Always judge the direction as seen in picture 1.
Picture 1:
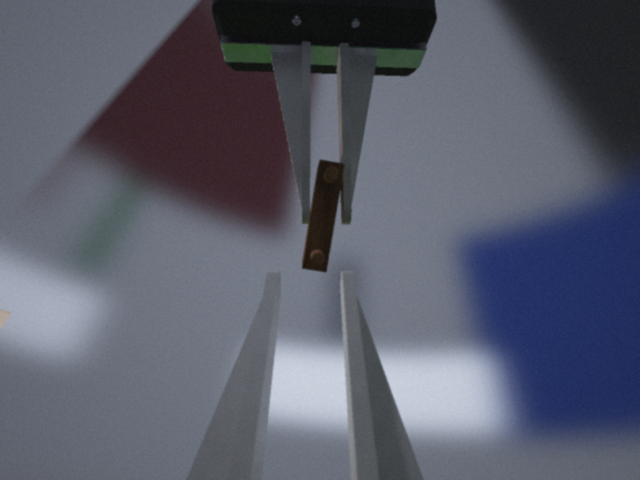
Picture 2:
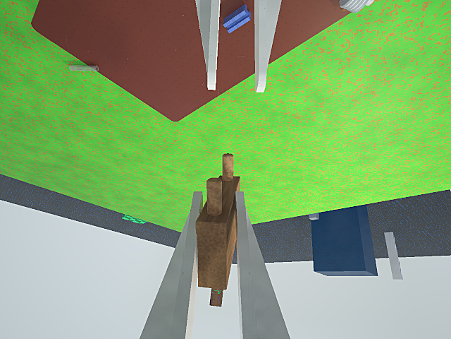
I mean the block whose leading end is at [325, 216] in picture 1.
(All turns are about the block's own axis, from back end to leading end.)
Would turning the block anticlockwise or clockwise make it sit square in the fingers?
Anticlockwise
